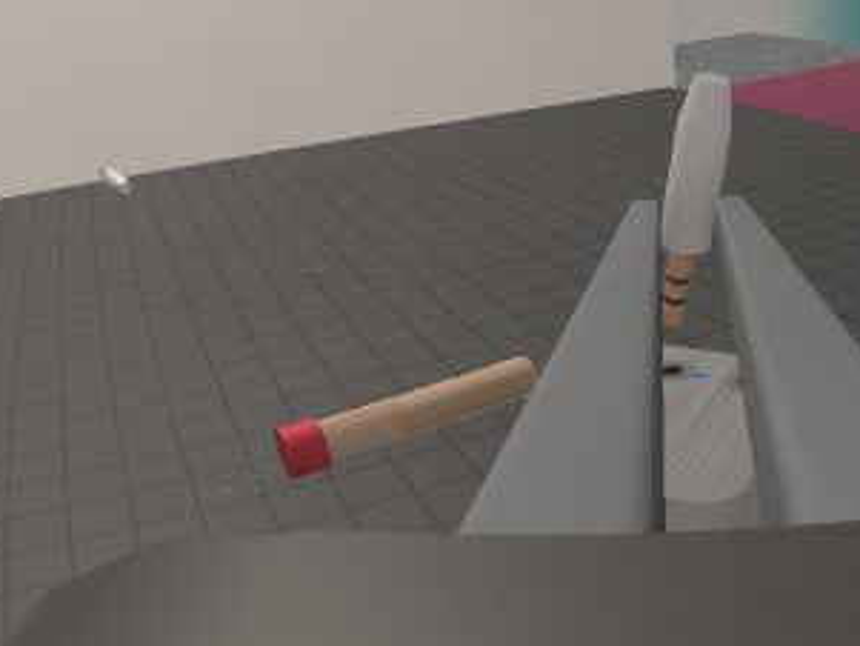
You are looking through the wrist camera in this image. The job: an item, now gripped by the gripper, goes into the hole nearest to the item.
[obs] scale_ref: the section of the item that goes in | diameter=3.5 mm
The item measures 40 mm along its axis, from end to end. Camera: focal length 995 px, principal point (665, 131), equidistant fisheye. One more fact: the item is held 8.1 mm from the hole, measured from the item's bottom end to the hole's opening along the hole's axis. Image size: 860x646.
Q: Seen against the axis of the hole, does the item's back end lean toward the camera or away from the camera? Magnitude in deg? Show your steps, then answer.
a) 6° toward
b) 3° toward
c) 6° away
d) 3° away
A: If it were straight, the item would be seen about 66° from end-on
It's seen about 60° from end-on
Its back end leans 66 - 60 = 6° toward the camera, so its lower end points away from the camera
So: a
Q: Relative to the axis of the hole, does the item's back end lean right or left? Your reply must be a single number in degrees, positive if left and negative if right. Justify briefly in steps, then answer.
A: Lower end at (669, 322)
30 mm back along its center line: (701, 143)
If it were straight, that would be at (661, 135)
The difference has a component of 38.9 px right
At about 6.87 px/mm, that's 38.9 / 6.87 = 5.7 mm
Its back end leans asin(5.7 / 30) = 11° that way, so its lower end points left
So: -11
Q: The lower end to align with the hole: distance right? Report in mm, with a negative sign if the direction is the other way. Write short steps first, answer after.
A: Lower end at (669, 322), hole at (672, 371)
Gap along the axis ≈ 8.1 mm
Pushed straight in, it lands at (671, 369)
Its miss has a component of 0.1 px left
Scale that way ≈ 6.33 px/mm
Offset = 0.1 / 6.33 = 0.0 mm
So: 0.0
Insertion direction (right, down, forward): [0.04, 0.97, 0.22]
